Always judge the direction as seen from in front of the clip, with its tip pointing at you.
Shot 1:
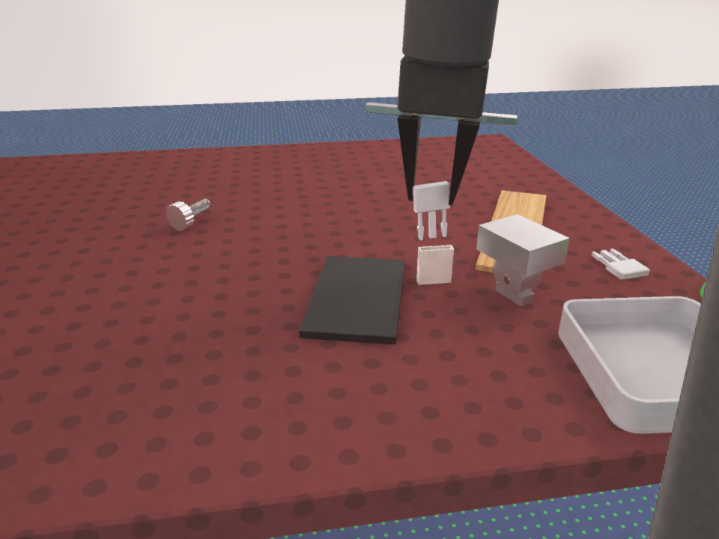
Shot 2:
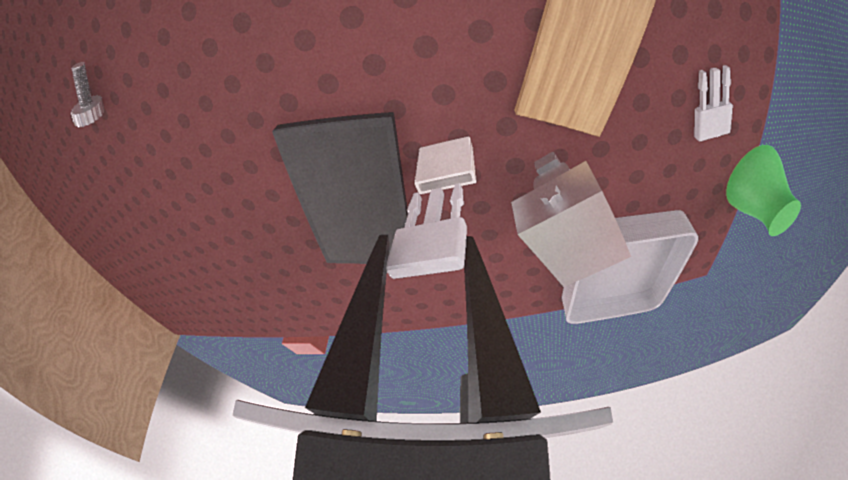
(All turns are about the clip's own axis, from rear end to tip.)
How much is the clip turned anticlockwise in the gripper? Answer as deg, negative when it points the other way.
-23

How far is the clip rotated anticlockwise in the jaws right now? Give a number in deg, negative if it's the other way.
-23

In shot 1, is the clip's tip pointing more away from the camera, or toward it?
away
